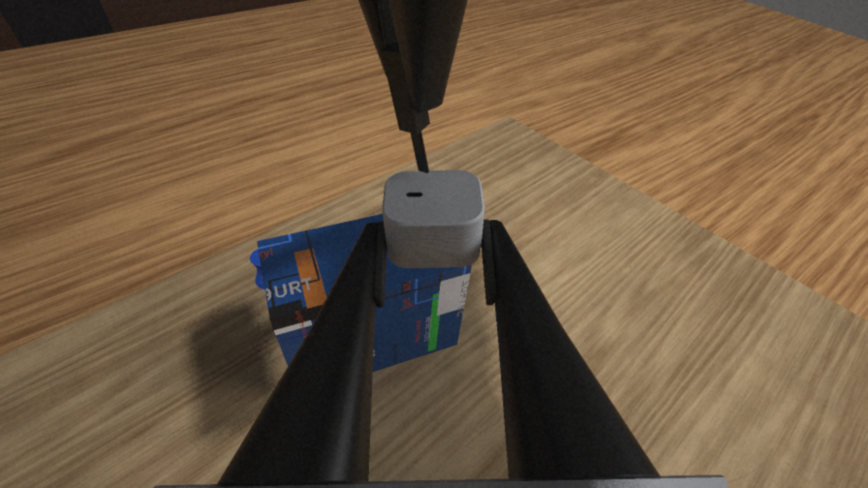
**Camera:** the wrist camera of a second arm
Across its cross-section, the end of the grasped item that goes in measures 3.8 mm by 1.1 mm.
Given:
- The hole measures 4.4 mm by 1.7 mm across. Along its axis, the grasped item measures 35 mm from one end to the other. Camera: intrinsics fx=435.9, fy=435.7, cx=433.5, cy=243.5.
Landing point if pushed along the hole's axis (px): (423, 176)
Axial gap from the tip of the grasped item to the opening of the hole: 2.0 mm
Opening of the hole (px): (414, 194)
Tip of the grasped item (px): (423, 171)
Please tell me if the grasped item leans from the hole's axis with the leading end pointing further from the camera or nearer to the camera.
Nearer
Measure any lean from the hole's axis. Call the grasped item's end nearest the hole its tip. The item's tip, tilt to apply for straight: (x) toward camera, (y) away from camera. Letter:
y
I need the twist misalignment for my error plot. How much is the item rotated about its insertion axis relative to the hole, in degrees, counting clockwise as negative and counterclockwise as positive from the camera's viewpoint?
-35.3°
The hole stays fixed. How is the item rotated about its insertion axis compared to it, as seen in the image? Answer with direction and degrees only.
clockwise 35.3 degrees
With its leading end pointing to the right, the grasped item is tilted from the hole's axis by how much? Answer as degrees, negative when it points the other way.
7.7
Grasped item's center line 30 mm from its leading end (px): (403, 69)
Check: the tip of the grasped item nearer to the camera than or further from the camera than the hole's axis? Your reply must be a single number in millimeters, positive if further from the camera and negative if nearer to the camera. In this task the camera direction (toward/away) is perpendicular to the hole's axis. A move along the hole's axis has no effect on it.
7.7
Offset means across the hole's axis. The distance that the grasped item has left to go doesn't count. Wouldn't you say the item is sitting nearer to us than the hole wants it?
No
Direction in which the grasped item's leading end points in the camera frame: [0.15, 0.69, 0.71]
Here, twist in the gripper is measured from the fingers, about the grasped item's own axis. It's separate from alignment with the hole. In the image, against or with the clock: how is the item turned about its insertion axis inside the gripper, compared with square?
against the clock
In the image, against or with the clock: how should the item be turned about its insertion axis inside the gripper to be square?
with the clock
